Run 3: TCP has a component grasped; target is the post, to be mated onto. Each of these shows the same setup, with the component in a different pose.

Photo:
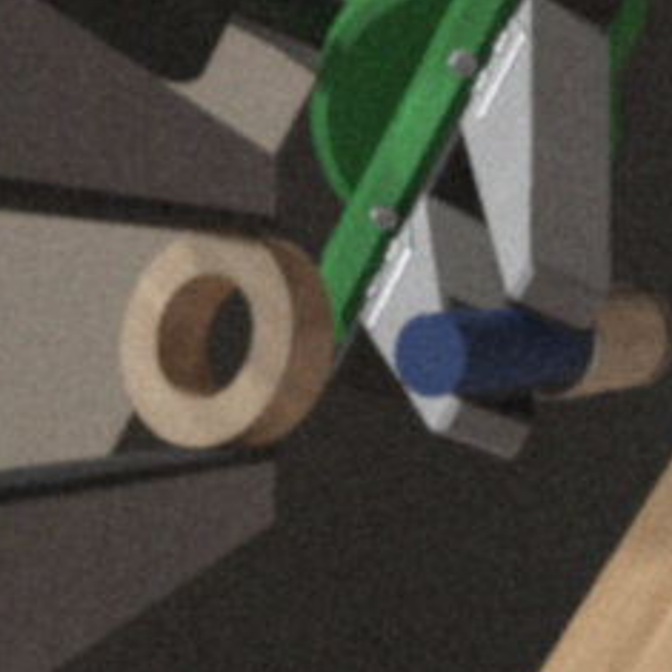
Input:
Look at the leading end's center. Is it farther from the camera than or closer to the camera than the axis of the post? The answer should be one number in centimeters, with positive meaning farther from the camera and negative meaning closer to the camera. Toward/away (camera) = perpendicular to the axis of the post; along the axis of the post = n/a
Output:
0.41
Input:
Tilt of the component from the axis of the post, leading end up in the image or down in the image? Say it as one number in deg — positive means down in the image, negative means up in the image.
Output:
9
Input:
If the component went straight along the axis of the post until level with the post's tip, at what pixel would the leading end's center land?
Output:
(398, 331)
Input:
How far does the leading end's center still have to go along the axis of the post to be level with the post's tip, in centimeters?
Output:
2.32 cm

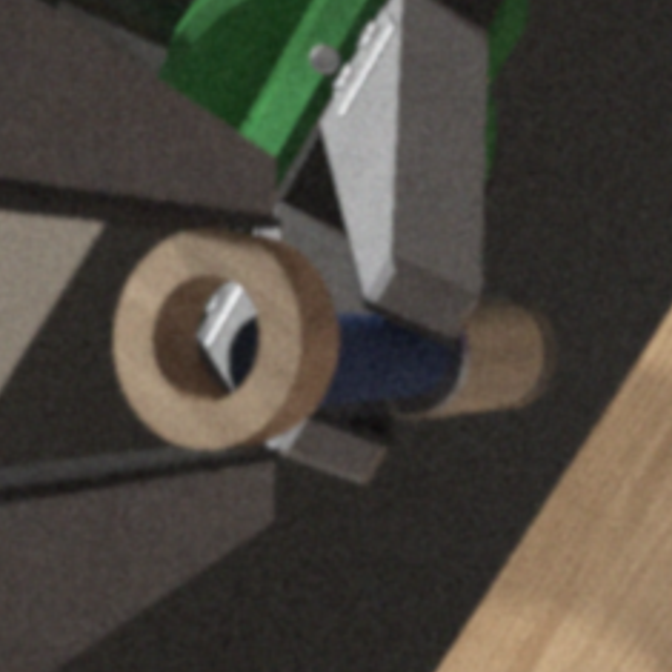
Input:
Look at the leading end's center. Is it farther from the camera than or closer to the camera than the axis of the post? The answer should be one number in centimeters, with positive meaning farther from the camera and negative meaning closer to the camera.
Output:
0.06
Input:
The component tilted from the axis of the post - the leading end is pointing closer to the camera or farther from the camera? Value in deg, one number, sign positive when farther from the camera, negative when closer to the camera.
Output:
0
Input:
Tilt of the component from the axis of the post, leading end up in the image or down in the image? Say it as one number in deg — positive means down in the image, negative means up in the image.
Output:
0
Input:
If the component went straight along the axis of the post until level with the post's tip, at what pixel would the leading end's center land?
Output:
(263, 338)
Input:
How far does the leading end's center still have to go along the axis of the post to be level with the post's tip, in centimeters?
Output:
0.22 cm

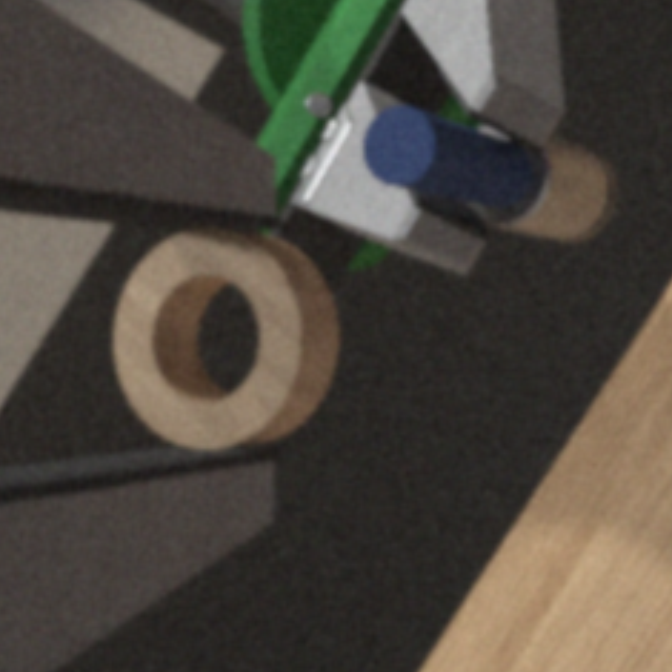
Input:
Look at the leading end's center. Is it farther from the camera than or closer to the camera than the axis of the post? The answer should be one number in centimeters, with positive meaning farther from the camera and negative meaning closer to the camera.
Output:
-0.42
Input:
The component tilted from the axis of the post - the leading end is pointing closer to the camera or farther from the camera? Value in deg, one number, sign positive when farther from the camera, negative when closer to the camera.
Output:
0
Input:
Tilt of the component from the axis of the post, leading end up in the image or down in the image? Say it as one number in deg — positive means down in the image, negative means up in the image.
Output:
0
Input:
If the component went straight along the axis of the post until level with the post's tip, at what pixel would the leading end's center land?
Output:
(402, 337)
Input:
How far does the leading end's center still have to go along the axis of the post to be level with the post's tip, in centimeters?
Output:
2.83 cm

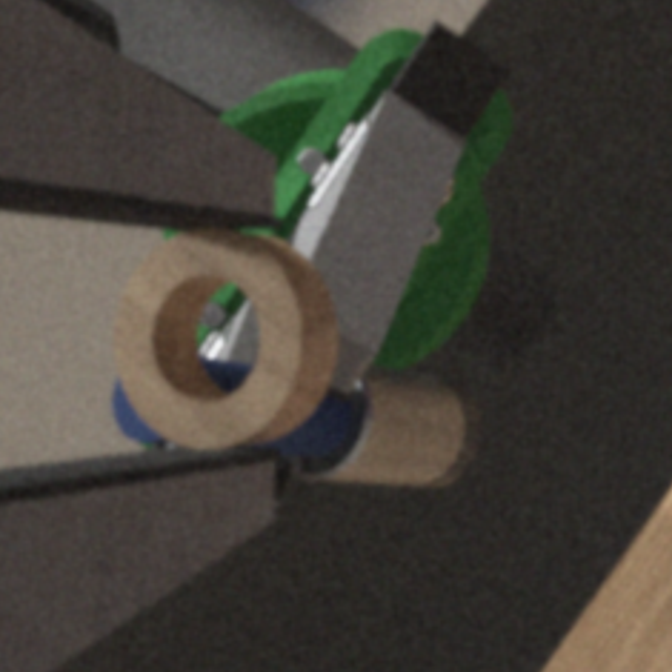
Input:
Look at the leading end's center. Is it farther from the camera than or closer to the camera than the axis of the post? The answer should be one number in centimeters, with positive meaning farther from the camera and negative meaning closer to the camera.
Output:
-1.45
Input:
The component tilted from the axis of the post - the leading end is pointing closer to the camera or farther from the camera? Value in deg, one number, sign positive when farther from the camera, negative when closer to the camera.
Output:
5
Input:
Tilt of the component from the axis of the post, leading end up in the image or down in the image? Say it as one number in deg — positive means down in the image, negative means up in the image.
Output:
-8
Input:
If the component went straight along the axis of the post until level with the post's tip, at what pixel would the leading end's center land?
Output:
(270, 342)
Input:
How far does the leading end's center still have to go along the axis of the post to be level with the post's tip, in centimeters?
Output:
0.32 cm

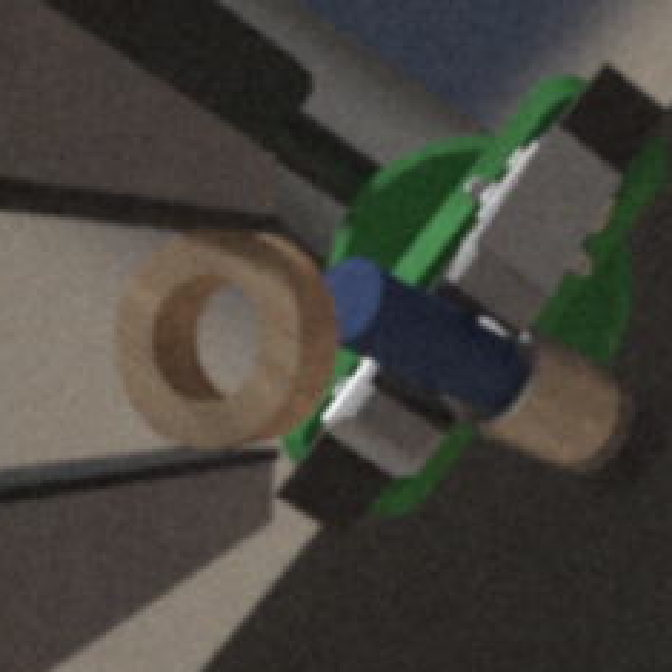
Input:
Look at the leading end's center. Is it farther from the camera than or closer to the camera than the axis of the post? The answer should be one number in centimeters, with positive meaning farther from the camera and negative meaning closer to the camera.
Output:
-0.26
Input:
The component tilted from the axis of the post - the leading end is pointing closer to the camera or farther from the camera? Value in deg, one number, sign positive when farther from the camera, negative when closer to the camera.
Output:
15
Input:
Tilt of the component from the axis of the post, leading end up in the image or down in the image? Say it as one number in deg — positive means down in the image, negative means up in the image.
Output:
-14
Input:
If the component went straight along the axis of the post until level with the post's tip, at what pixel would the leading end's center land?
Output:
(326, 370)
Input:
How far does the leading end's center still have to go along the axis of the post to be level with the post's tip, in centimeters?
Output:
1.13 cm

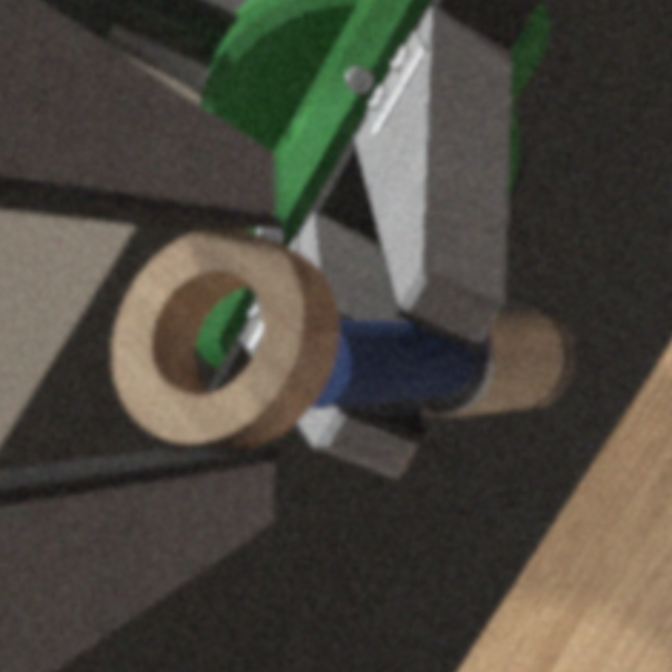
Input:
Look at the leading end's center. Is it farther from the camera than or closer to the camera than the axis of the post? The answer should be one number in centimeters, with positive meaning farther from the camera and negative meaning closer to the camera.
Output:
-0.29
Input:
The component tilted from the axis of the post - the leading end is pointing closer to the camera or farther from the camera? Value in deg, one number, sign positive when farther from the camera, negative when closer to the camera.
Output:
2
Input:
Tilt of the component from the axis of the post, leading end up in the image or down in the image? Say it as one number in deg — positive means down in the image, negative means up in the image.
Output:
12
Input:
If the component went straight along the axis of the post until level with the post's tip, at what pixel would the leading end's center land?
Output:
(334, 343)
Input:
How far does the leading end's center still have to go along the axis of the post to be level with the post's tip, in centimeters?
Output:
1.41 cm

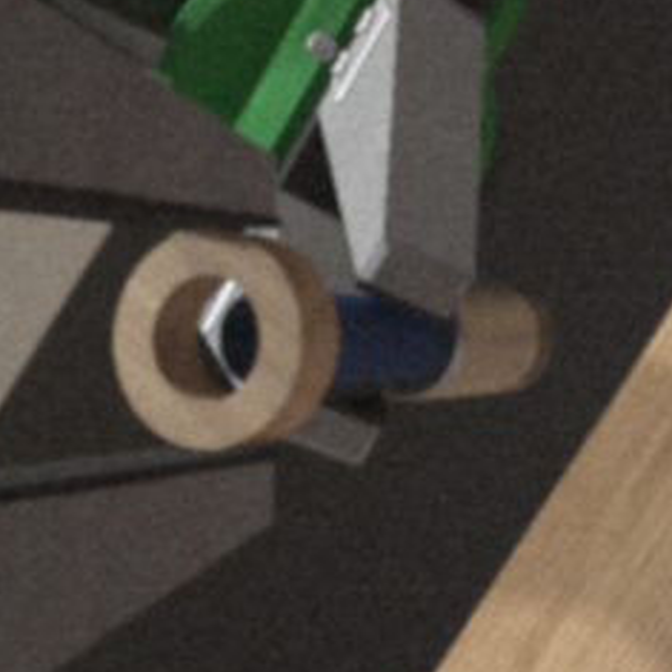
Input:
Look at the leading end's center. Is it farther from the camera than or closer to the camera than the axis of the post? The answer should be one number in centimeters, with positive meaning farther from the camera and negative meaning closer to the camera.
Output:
0.00
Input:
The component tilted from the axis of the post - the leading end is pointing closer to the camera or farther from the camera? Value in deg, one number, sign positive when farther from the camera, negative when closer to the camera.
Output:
0
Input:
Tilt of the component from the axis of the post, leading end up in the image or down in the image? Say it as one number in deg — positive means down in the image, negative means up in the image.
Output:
0
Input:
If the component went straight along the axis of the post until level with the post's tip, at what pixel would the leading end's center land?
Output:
(259, 338)
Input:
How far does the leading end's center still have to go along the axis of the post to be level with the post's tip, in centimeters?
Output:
0.17 cm

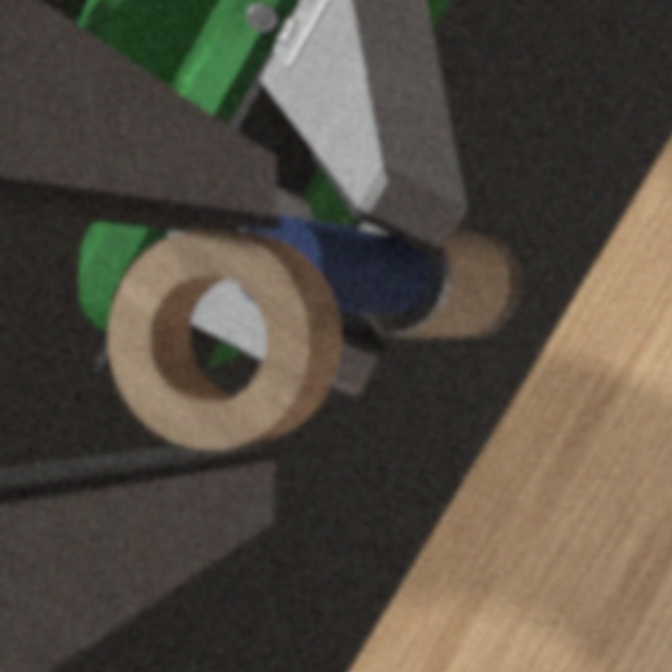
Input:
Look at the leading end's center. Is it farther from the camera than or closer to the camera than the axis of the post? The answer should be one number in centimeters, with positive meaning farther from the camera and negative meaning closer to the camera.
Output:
-0.14
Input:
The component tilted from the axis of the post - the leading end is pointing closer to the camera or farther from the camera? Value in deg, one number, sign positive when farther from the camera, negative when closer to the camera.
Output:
-1
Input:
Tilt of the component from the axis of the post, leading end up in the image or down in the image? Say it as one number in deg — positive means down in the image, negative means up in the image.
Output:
-3
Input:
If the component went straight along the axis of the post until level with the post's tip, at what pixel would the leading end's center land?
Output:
(282, 336)
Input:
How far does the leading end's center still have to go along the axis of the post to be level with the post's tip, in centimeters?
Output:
0.69 cm
